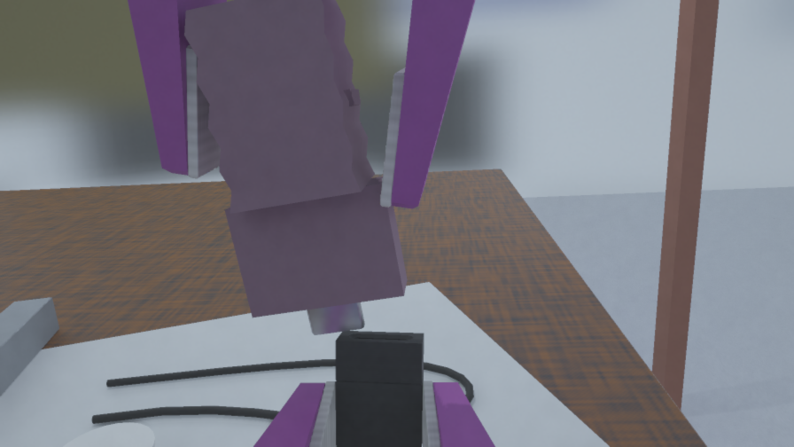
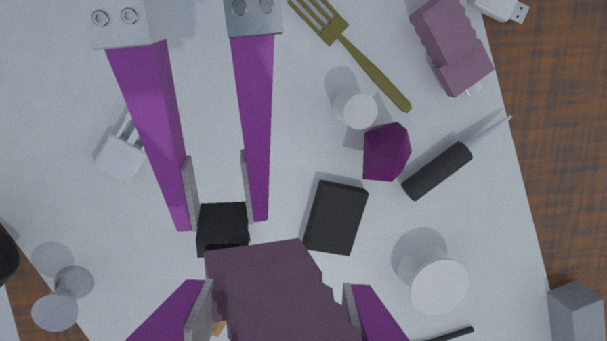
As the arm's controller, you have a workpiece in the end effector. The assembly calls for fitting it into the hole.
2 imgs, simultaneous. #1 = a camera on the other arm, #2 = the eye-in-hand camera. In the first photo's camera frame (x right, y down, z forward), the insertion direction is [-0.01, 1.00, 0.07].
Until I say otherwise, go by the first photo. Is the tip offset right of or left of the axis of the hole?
left
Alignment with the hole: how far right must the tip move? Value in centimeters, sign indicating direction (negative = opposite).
0.92
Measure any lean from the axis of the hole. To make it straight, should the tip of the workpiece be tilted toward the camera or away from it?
The tip should be tilted 8° toward the camera.
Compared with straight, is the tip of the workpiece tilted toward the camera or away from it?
The tip is tilted 8° away from the camera.
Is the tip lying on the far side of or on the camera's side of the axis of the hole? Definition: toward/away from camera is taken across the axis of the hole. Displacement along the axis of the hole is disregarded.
far side
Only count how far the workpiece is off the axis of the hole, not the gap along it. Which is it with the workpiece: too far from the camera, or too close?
Too far from the camera, 1.1 mm.
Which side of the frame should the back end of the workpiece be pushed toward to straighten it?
Right
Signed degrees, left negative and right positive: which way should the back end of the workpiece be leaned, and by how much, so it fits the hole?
+11°
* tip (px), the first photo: (338, 330)
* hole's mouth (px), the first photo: (380, 336)
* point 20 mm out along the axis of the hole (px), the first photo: (381, 245)
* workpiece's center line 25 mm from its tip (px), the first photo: (314, 221)
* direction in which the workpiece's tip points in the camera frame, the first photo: [0.18, 0.96, 0.22]
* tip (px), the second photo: (249, 247)
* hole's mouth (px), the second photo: (222, 247)
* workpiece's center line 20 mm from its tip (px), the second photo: (261, 276)
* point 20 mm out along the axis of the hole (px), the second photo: (220, 287)
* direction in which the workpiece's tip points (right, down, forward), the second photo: [-0.31, -0.30, 0.90]
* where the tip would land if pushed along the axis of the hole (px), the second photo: (249, 245)
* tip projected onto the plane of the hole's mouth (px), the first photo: (338, 335)
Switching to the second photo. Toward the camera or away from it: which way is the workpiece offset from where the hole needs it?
Toward
